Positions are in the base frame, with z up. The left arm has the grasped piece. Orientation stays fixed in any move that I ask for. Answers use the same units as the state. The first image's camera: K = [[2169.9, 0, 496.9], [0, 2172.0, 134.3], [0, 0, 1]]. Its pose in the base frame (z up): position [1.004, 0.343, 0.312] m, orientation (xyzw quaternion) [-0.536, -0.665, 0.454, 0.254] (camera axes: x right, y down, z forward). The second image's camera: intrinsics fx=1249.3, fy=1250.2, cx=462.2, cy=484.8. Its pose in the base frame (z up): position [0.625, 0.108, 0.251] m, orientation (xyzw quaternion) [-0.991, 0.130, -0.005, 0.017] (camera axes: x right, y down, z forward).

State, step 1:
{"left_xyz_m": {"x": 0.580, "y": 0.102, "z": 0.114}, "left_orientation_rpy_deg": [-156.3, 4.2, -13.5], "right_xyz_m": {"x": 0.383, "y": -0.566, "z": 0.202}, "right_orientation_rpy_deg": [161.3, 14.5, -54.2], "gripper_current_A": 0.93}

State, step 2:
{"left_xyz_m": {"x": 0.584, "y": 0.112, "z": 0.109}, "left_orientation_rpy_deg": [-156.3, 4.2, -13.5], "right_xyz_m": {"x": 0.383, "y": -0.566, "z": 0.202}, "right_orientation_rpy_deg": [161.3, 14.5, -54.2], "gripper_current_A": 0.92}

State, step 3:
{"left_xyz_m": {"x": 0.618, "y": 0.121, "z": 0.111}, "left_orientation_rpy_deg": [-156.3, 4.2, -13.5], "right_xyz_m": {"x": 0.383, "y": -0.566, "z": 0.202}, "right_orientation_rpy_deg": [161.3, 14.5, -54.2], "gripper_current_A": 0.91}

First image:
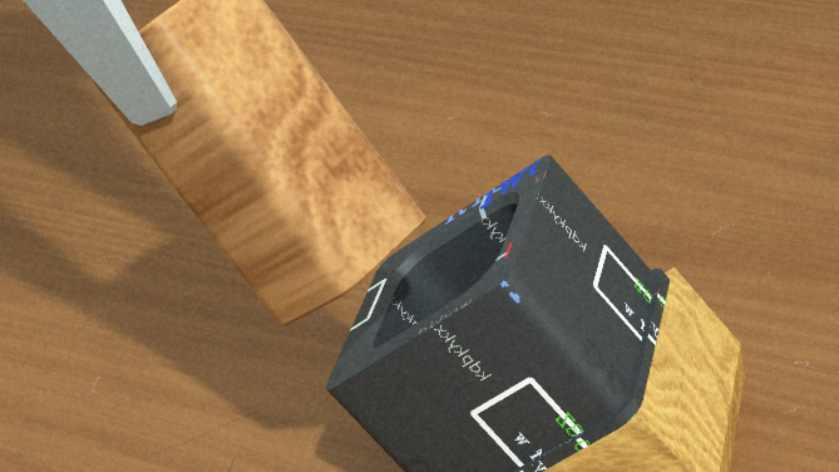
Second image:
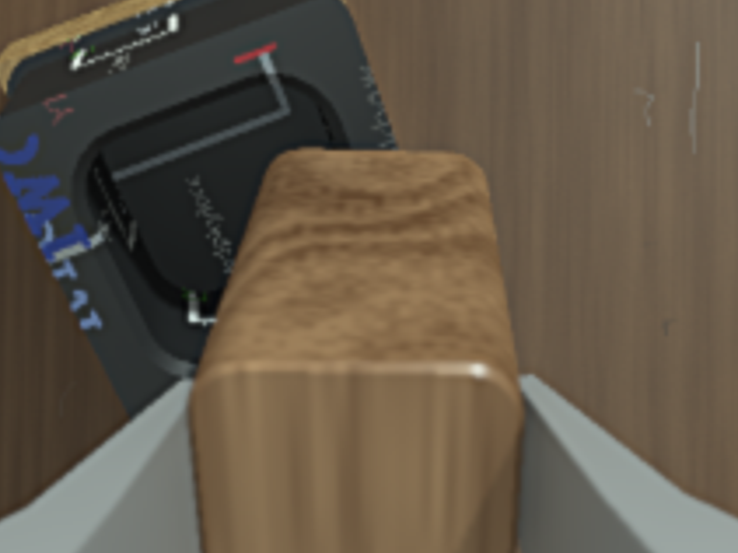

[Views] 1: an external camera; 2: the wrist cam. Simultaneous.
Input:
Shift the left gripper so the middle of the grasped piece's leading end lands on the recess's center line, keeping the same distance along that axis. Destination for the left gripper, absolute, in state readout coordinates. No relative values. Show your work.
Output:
Now at {"x": 0.618, "y": 0.121, "z": 0.111}
Move by {"x": -0.020, "y": 0.003, "z": 0.003}
x: 0.618 - 0.020 = 0.598
y: 0.121 + 0.003 = 0.124
z: 0.111 + 0.003 = 0.114
Answer: {"x": 0.598, "y": 0.124, "z": 0.114}
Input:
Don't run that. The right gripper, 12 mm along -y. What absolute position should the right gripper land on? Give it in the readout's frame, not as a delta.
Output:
{"x": 0.383, "y": -0.578, "z": 0.202}
